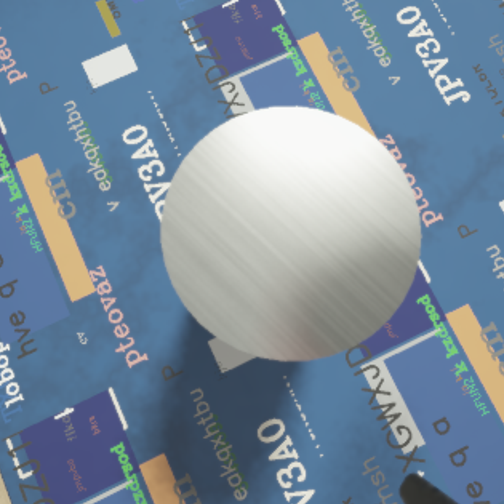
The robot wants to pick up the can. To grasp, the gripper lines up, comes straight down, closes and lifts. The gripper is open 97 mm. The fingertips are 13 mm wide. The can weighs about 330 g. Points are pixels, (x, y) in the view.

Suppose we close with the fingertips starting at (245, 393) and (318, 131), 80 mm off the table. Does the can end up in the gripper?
Yes
